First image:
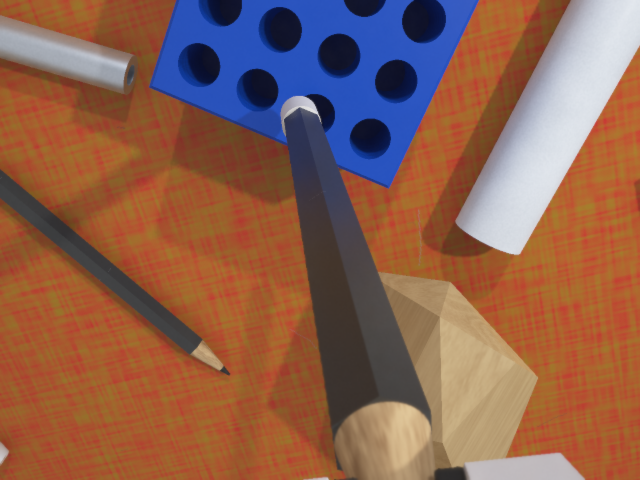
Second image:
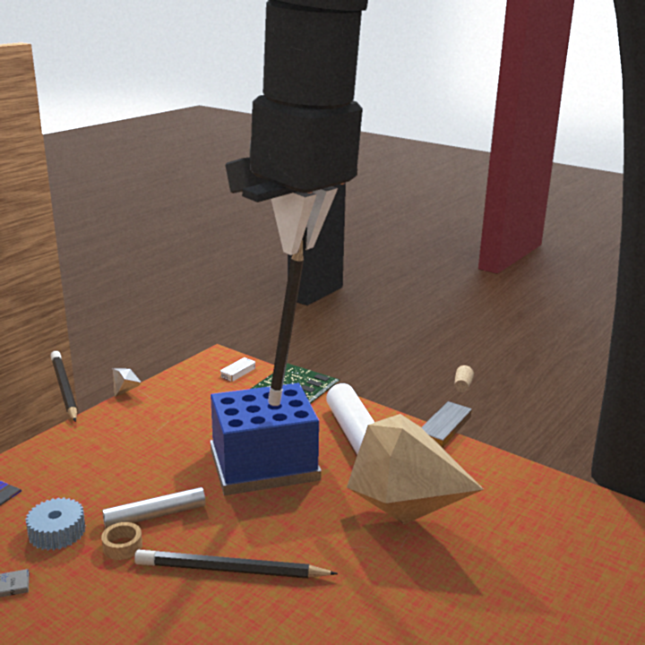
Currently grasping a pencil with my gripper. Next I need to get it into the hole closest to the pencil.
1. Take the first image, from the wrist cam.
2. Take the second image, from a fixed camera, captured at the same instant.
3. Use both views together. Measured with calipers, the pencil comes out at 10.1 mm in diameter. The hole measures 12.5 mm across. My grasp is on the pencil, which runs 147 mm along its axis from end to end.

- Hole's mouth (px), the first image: (314, 115)
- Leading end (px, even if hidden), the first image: (298, 113)
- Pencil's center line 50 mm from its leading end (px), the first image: (313, 169)
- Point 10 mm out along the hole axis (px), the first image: (313, 120)
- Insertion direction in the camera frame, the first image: [0.02, -0.34, 0.94]
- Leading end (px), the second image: (274, 403)
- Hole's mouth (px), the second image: (279, 417)
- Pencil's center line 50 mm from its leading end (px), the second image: (282, 349)
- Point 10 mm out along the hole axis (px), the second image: (279, 406)
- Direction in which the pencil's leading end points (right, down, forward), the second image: [-0.16, 0.90, 0.41]
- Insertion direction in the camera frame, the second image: [-0.02, 0.91, 0.42]
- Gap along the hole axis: 13 mm
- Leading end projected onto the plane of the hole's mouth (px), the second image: (274, 417)
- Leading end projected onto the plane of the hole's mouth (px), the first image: (301, 107)
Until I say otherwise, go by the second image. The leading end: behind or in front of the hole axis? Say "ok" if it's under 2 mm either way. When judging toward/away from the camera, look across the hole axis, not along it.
ok
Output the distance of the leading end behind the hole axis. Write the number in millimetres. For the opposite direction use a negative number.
0
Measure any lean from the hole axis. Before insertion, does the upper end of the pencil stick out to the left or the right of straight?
right
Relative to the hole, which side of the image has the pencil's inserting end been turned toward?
Left
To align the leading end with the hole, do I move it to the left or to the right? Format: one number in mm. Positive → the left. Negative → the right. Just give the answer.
-5
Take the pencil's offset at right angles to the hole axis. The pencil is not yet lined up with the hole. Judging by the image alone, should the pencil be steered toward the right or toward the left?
Toward the right
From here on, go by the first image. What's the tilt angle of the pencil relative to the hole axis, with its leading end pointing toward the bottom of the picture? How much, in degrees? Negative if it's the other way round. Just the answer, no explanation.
-5
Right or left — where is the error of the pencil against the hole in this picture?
Left
